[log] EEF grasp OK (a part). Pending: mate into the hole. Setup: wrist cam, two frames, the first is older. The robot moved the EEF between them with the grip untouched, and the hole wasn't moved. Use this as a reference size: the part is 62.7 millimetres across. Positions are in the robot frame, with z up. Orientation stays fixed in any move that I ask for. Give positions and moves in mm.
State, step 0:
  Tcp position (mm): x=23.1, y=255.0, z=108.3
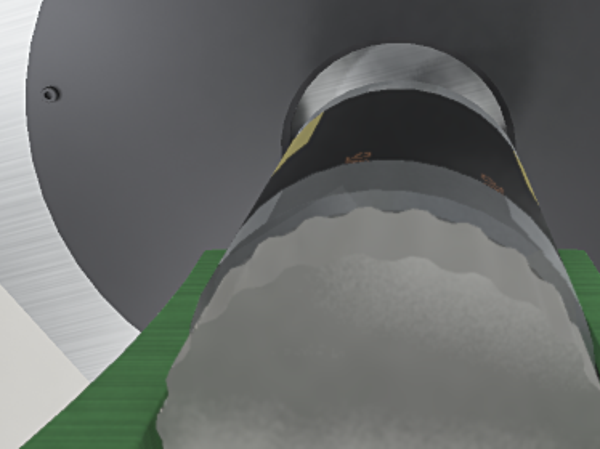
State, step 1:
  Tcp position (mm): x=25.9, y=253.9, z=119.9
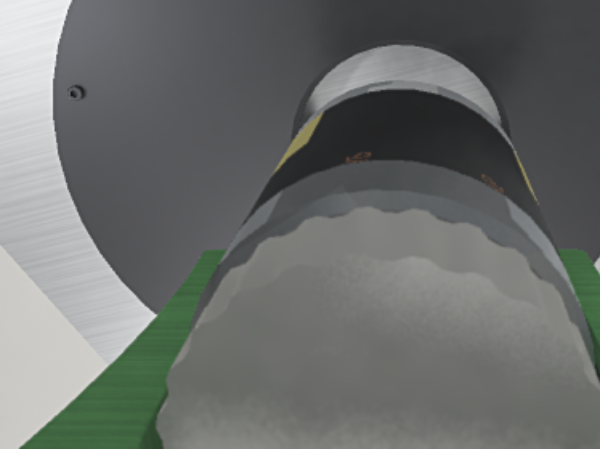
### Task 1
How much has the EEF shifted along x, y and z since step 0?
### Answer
x=2.8, y=-1.1, z=11.6
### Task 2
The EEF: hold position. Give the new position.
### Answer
x=25.9, y=253.9, z=119.9
